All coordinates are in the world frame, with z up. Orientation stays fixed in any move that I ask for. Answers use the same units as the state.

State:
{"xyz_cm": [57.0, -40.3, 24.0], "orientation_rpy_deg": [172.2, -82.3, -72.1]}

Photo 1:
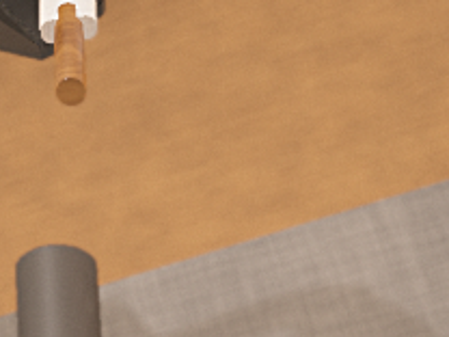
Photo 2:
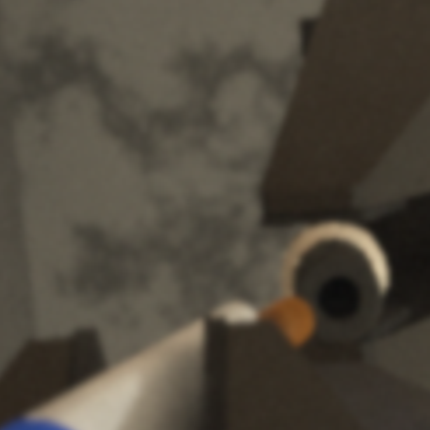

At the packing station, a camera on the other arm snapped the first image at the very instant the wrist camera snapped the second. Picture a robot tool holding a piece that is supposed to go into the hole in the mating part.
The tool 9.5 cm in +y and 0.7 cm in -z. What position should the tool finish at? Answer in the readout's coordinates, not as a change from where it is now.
[57.0, -30.8, 23.3]
